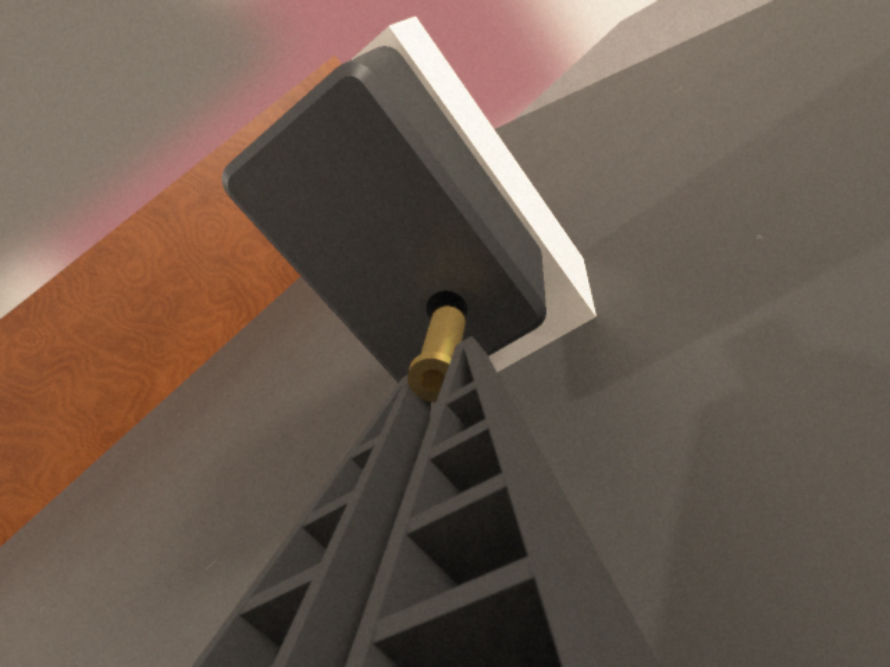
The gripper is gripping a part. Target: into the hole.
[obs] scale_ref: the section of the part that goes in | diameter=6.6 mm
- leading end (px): (448, 321)
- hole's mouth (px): (446, 309)
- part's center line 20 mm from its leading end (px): (433, 380)
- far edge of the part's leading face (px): (445, 335)
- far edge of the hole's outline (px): (442, 327)
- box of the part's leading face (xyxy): [431, 306, 465, 336]
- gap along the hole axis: 5.1 mm
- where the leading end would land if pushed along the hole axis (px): (450, 309)
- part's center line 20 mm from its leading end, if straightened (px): (436, 379)
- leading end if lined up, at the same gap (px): (443, 321)

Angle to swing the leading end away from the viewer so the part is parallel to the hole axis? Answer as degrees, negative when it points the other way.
1
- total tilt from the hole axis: 2 deg
